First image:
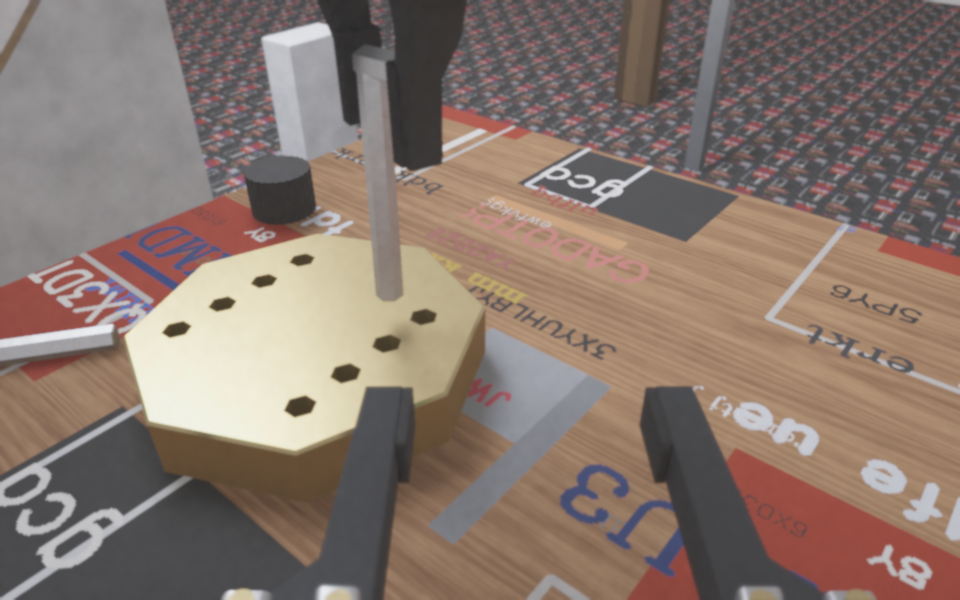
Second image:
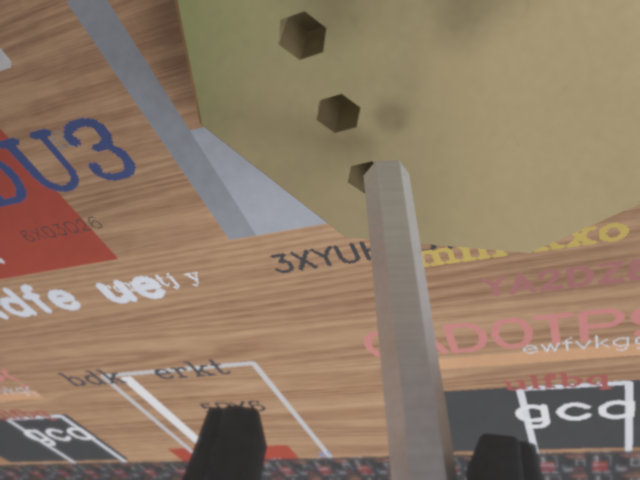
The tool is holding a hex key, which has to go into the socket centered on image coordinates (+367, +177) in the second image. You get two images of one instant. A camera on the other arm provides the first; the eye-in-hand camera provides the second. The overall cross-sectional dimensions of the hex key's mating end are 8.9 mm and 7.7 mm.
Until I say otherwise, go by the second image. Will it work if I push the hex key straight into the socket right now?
No. Tilt the hex key's rear end 8 degrees left and 4 degrees closer to the camera, pivoting on its tip. Roll it 22 degrees counterclockwise, as seen from its rear end. Shift the hex key 3.7 mm left and 9.6 mm farther from the camera. Then slide it straight in.
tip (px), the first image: (389, 296)
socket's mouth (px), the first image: (423, 316)
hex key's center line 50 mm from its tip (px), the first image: (377, 140)
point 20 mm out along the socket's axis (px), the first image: (420, 265)
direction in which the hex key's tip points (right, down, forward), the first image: [0.02, 0.90, 0.43]
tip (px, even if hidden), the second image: (386, 173)
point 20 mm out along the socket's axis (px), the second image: (360, 244)
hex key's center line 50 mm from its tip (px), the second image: (417, 423)
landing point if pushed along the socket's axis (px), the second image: (388, 144)
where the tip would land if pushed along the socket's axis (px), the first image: (392, 319)

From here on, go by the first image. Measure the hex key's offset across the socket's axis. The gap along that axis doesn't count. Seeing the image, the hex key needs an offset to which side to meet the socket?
The right
